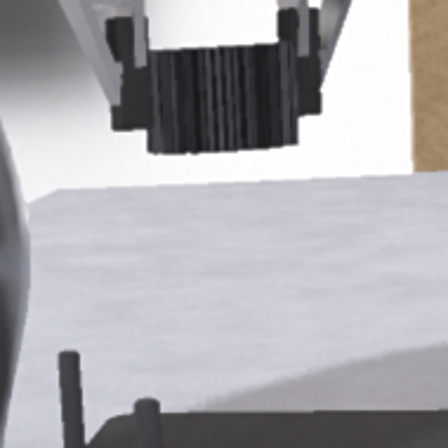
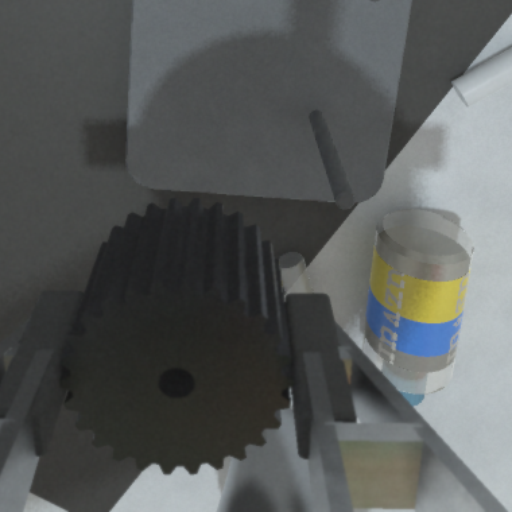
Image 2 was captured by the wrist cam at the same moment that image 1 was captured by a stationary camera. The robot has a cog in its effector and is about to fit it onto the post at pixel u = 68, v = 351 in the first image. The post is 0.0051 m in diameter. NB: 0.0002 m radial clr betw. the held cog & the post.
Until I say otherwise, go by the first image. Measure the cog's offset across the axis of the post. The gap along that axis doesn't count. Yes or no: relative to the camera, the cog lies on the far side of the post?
Yes

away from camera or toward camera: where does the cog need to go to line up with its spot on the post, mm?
toward camera, 6.6 mm

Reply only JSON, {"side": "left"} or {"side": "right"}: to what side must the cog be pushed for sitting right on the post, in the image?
{"side": "left"}
